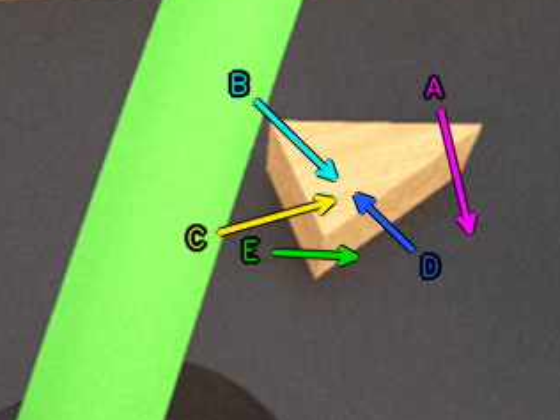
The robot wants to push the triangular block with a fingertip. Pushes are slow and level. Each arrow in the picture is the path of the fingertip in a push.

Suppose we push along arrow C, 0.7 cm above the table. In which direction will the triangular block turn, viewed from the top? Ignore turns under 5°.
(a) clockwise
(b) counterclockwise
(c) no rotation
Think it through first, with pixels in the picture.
The push goes from (220, 232) to (332, 200).
In the picture, it goes mostly right.
The center of mass is at (354, 181). Projected to the push's height, it's at (351, 195).
The push's line passes through the center of mass.
Pushing right, through the center of mass, slides it with almost no turn.
Answer: c
